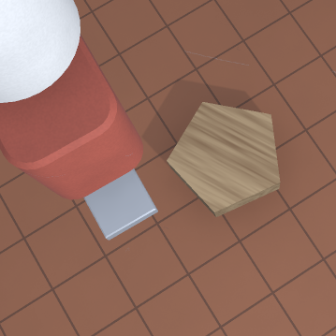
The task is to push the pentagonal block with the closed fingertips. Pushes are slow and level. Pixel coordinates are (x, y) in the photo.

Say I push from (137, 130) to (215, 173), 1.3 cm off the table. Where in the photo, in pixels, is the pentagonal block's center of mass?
(227, 157)

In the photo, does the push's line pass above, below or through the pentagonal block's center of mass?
Below it

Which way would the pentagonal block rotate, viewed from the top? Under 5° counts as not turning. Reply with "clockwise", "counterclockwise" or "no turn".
counterclockwise
